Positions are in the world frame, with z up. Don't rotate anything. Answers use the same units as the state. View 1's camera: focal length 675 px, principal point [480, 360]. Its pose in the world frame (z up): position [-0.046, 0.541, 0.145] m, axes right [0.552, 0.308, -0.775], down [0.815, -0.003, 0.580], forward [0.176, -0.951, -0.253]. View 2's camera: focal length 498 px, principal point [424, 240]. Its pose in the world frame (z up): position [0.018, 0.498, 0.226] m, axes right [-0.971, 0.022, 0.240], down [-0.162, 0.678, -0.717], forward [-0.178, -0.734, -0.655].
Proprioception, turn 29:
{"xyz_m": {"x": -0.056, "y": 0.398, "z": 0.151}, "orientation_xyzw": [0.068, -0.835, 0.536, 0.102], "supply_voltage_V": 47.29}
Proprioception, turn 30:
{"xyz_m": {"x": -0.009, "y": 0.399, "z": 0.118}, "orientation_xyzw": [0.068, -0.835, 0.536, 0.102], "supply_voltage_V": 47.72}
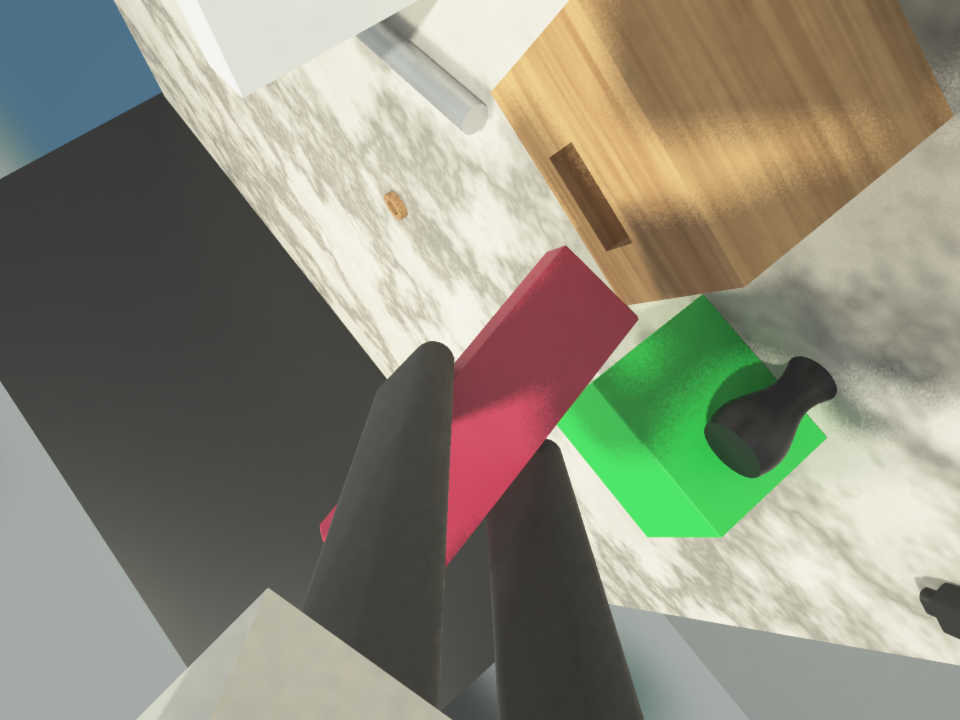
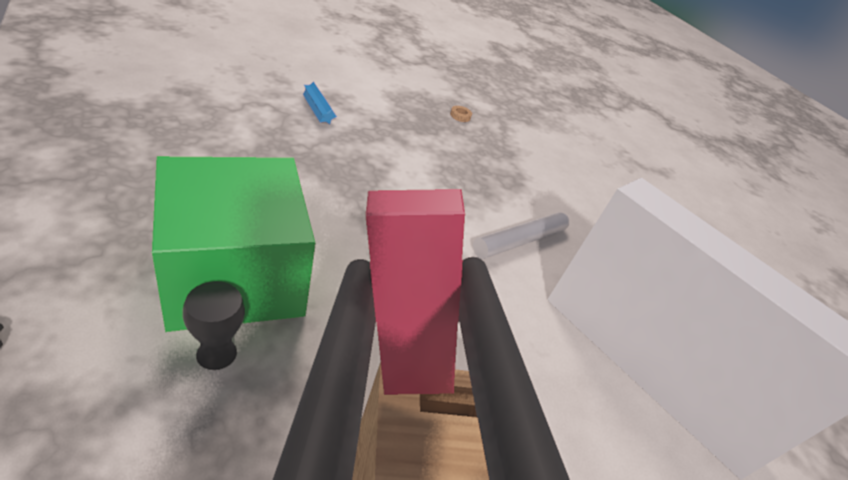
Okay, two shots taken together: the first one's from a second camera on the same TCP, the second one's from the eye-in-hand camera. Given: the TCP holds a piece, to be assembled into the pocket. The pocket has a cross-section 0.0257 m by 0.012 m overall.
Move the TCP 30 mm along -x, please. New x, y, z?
{"x": -0.039, "y": 0.399, "z": 0.118}

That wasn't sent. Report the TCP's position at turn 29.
{"x": -0.056, "y": 0.398, "z": 0.151}

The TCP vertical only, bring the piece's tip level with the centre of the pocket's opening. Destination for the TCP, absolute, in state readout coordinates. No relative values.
{"x": -0.009, "y": 0.399, "z": 0.107}
